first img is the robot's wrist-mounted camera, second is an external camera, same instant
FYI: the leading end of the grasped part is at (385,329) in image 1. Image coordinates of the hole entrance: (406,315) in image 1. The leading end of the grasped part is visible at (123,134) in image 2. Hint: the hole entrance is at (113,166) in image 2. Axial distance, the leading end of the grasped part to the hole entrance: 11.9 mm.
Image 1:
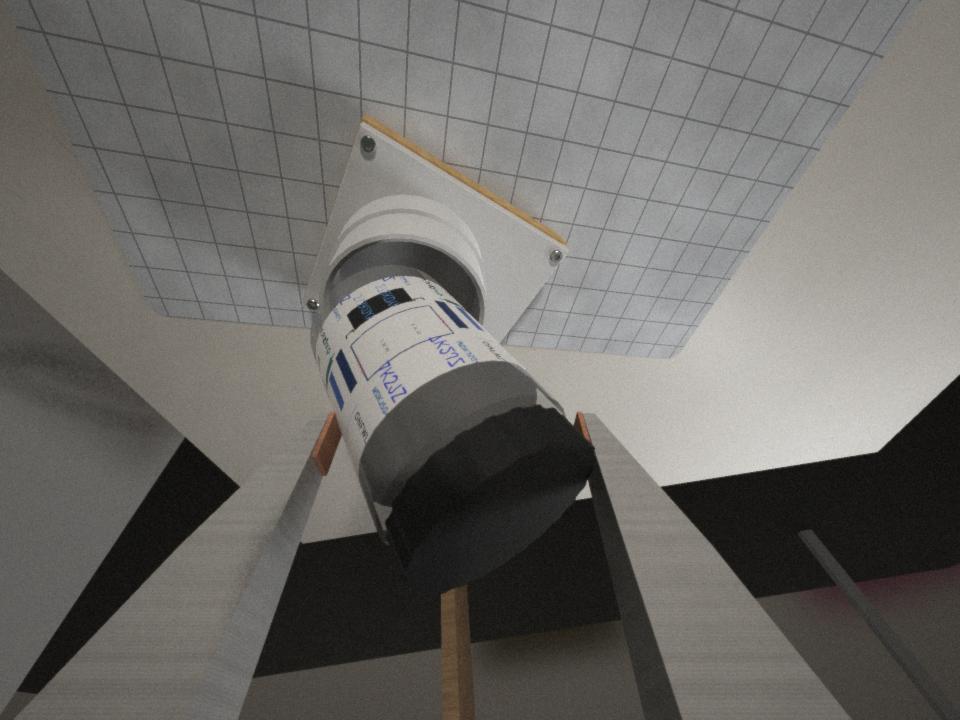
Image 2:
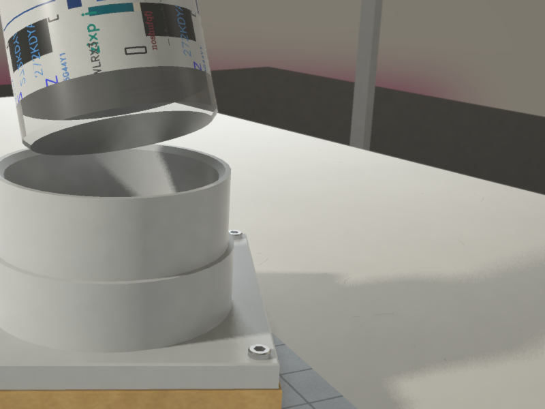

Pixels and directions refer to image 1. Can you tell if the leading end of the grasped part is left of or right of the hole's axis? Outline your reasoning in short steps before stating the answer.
Leading end at (385,329), hole at (406,315)
Gap along the axis ≈ 11.9 mm
Pushed straight in, it lands at (388,314)
Its miss has a component of 18.3 px left
Scale that way ≈ 2.26 px/mm
Offset = 18.3 / 2.26 = 8.1 mm
Answer: left

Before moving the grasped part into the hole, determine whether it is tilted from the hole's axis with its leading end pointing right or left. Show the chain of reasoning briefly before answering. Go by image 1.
Leading end at (385,329)
50 mm back along its center line: (435,406)
If it were straight, that would be at (369,420)
The difference has a component of 63.5 px right
At about 3.1 px/mm, that's 63.5 / 3.1 = 20.5 mm
Its rear end leans asin(20.5 / 50) = 24° that way, so its leading end points left
Answer: left
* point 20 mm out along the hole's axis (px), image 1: (404,341)
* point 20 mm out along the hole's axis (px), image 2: (113,103)
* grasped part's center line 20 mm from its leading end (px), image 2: (111,71)
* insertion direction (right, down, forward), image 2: [-0.05, 0.96, 0.28]
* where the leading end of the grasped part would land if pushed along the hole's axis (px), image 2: (122,172)

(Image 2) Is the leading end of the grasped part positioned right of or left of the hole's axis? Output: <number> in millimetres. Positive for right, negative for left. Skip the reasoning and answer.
2.9
